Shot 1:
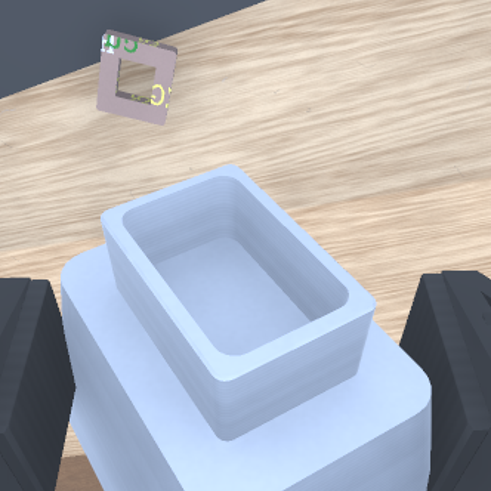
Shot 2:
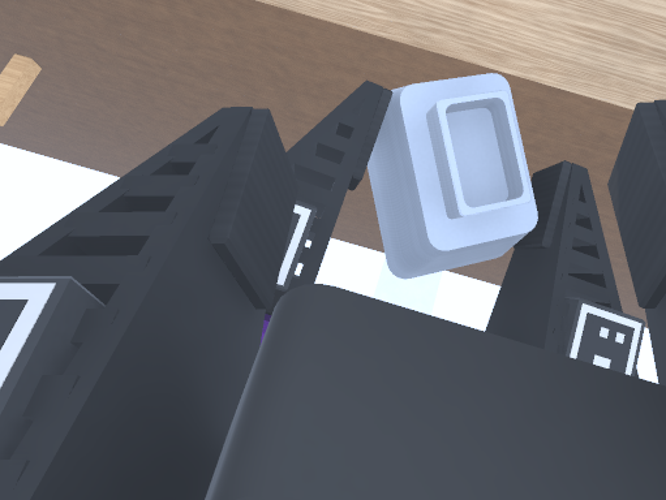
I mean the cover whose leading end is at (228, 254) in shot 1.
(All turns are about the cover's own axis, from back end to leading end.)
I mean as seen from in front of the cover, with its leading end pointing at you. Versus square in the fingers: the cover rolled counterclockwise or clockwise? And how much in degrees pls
31° counterclockwise
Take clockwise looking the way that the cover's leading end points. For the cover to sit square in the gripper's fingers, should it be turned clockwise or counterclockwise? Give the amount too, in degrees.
31° counterclockwise
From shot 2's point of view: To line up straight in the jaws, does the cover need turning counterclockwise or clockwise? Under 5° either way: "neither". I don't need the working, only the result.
clockwise
